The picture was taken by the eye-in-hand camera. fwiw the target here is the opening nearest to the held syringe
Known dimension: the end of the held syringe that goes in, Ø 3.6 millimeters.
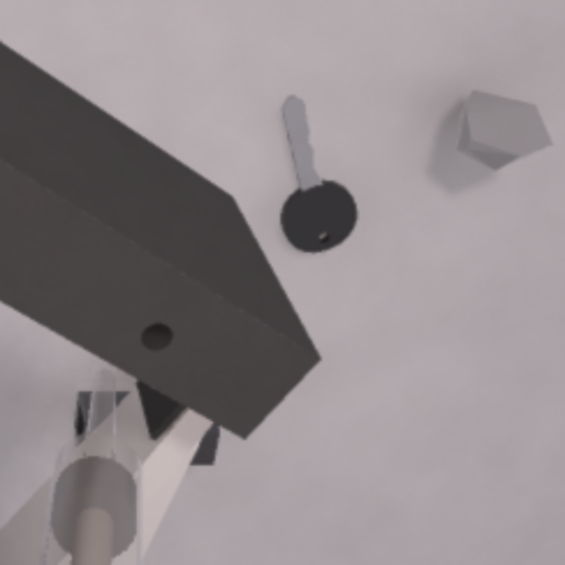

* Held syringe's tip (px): (104, 379)
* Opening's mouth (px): (157, 337)
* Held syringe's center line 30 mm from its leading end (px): (95, 507)
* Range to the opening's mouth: 14.1 cm
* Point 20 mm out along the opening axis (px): (187, 432)
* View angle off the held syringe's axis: 26.3°
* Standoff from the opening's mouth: 0.4 mm
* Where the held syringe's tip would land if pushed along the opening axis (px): (104, 377)
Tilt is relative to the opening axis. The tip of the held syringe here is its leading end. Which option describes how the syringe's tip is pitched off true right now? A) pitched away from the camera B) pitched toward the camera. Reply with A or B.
A
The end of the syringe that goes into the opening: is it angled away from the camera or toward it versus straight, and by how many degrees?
Away from the camera, 10.7°
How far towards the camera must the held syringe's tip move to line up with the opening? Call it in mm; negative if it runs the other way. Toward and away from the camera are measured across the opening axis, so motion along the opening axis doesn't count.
+4.1
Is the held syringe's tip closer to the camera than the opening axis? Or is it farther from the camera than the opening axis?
Farther
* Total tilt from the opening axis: 12.8°
